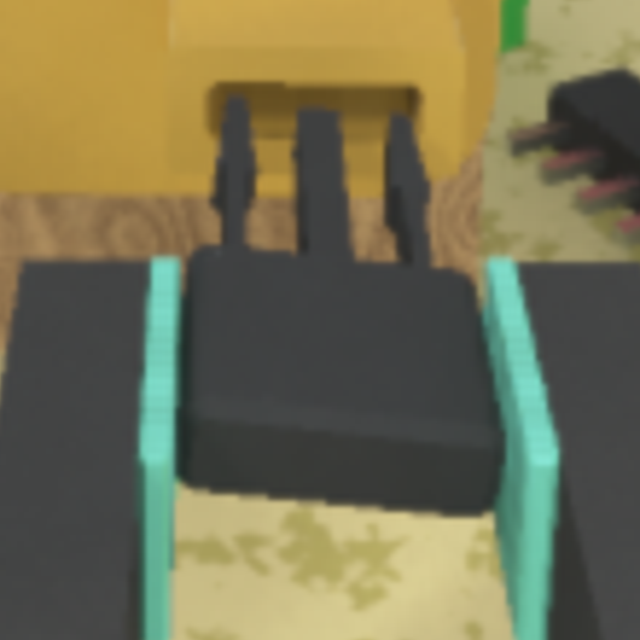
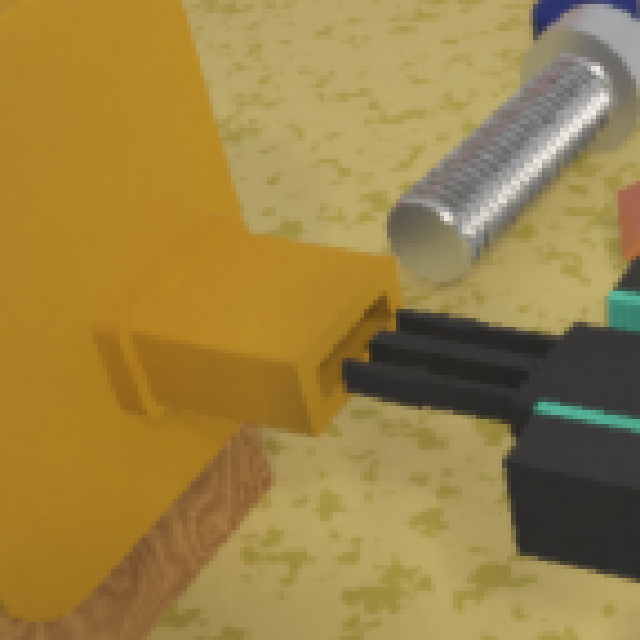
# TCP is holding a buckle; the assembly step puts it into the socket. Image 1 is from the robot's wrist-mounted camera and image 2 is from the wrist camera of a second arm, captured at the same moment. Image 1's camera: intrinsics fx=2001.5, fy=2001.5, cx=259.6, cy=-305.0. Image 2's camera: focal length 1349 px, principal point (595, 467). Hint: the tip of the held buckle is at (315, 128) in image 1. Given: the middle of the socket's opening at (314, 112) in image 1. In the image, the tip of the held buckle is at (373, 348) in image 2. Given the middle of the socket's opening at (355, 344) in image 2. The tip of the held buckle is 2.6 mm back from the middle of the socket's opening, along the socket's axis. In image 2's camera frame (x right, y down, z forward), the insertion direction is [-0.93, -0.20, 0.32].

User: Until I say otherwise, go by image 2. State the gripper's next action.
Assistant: Roll the buckle 6.7° counterclockwise, as seen from its back end. Then push it straight in.

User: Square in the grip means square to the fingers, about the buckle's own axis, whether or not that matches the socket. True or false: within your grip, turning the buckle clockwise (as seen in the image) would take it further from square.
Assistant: True

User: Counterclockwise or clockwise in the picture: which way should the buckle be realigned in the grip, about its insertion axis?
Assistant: counterclockwise
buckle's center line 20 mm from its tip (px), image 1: (325, 260)
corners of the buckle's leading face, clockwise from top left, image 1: (227, 95), (410, 115), (402, 161), (220, 141)
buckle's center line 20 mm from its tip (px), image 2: (511, 374)
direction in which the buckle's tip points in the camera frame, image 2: [-0.93, -0.19, 0.31]
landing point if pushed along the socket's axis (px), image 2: (355, 345)
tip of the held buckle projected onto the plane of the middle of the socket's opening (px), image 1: (314, 113)
